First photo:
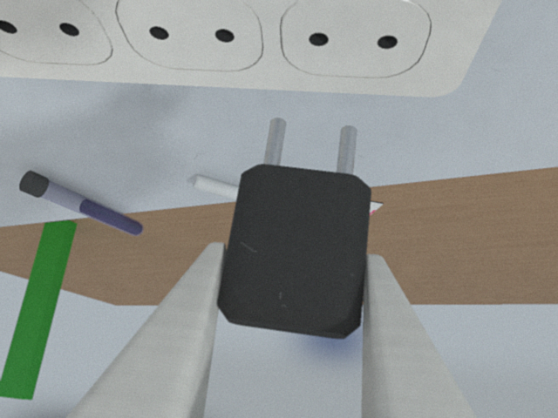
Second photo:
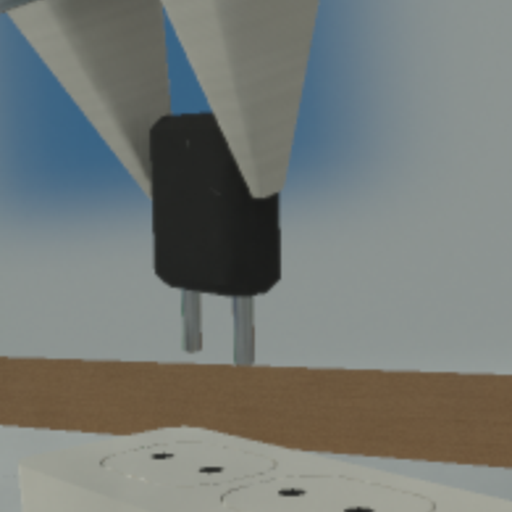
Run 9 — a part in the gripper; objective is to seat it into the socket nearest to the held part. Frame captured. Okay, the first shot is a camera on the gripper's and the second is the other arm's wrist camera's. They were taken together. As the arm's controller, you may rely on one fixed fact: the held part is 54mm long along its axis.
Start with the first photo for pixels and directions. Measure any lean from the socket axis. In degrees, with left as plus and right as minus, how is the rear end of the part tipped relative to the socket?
+3°
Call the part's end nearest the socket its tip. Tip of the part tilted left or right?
Right
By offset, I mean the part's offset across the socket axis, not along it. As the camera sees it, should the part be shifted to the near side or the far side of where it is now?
the near side
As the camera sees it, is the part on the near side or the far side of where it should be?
the far side
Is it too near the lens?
No
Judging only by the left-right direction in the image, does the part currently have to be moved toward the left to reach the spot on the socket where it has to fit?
No
